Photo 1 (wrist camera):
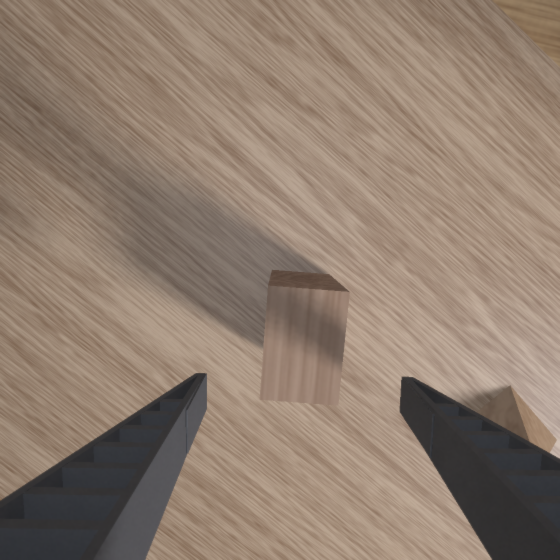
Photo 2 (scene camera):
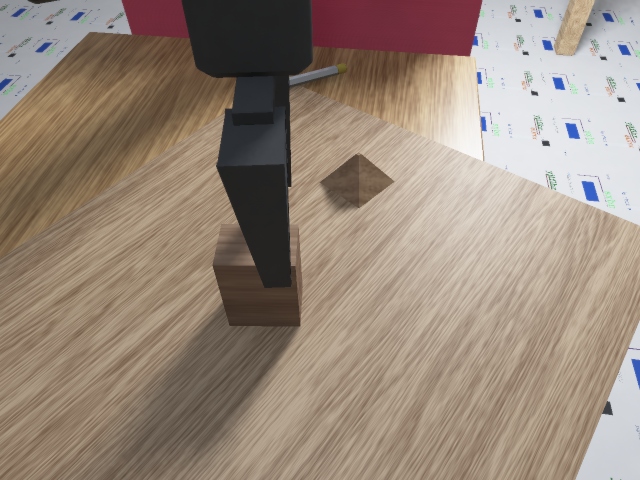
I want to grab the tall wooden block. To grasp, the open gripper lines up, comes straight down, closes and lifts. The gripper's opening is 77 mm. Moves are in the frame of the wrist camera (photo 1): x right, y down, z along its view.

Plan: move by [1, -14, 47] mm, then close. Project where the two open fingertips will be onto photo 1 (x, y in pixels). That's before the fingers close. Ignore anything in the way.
[225, 338] and [373, 340]

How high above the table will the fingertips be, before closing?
32 mm

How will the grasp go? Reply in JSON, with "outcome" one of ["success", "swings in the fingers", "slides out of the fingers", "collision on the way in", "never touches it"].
{"outcome": "success"}

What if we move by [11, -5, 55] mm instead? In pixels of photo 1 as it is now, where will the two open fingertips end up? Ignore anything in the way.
[245, 352] and [387, 354]

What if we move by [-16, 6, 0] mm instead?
[166, 405] and [359, 409]

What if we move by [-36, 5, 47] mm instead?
[155, 373] and [303, 376]
